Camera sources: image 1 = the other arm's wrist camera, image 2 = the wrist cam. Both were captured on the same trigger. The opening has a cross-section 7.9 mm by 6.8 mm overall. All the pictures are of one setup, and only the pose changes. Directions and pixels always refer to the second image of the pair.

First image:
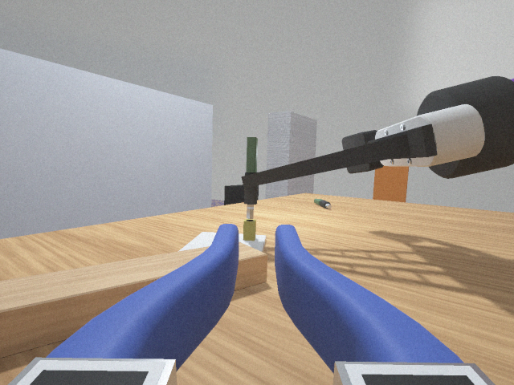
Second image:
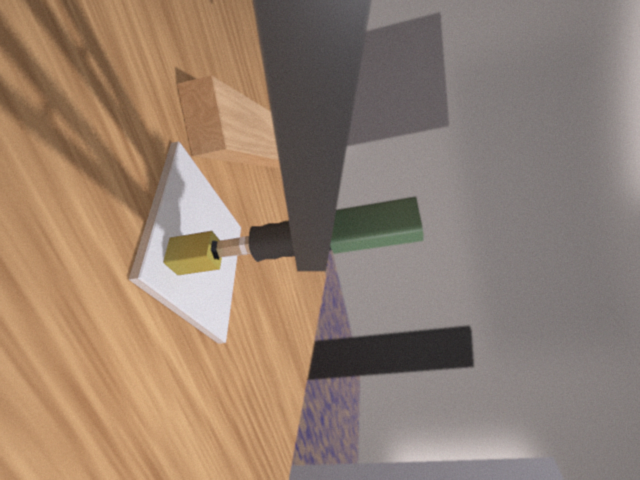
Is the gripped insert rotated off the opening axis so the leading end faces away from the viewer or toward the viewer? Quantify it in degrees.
0°
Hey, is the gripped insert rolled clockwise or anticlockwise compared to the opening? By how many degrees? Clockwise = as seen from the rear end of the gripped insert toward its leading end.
0°
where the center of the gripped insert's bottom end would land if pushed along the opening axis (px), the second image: [215, 250]

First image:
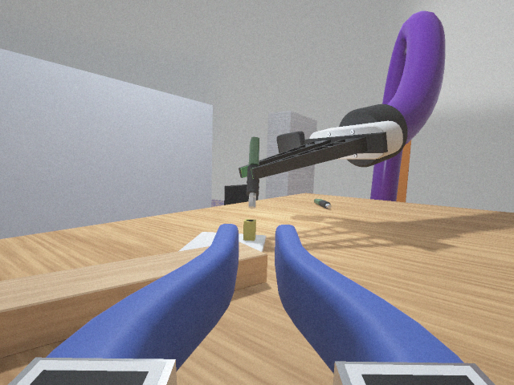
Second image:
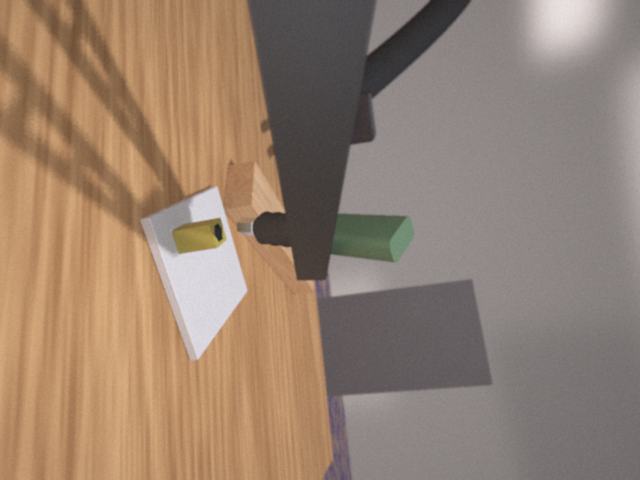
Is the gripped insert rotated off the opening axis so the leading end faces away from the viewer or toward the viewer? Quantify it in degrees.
away, 29°
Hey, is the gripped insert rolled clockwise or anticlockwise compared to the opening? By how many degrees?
anticlockwise, 16°
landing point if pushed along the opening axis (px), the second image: [216, 230]
